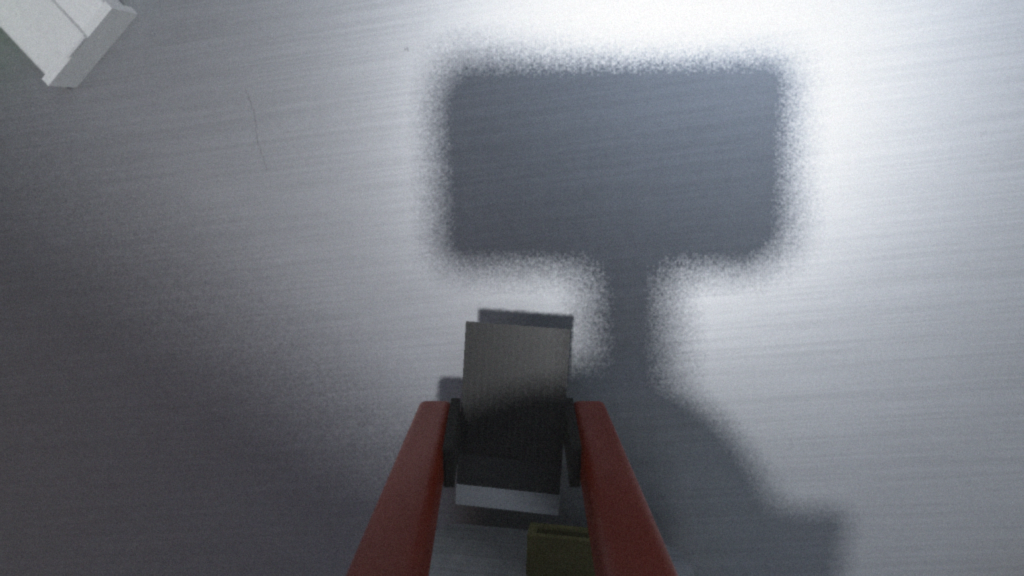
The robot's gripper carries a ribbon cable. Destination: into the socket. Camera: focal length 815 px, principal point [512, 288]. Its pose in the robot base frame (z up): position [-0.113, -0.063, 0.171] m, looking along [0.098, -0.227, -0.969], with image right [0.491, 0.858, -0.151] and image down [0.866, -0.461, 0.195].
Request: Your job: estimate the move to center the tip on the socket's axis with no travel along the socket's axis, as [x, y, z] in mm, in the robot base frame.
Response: [8.6, 14.2, -0.7]

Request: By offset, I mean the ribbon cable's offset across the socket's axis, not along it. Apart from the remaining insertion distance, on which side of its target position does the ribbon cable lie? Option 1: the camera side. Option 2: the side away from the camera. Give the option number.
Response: 2

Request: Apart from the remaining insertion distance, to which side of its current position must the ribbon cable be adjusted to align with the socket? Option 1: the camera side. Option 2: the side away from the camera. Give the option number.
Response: 1

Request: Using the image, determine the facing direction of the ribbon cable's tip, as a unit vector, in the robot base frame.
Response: [0.84, -0.53, 0.13]

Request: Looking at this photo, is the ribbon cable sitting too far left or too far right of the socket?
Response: It's sitting too far left.

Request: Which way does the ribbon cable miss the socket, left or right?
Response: left

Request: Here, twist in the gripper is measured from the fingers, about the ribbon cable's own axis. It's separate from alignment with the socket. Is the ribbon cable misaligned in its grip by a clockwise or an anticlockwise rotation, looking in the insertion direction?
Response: Clockwise

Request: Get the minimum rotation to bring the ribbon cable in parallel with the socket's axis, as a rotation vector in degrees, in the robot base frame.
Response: [4, 7, 1]

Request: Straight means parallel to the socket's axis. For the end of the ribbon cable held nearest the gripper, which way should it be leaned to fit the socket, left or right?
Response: left

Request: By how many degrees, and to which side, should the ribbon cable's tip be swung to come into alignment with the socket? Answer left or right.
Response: 2 degrees, right

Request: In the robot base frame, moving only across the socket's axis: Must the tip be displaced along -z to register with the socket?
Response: Yes

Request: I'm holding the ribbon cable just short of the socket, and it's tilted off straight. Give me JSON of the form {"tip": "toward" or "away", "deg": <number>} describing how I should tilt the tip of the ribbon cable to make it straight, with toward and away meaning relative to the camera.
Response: {"tip": "away", "deg": 8}
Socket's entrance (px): [591, 534]
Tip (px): [506, 508]
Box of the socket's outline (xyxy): [536, 526, 647, 543]
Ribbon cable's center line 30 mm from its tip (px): [516, 355]

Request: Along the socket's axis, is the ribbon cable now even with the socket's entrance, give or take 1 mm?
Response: No
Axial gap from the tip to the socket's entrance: 4.1 mm
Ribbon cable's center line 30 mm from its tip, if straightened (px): [510, 360]
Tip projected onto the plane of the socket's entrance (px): [506, 528]
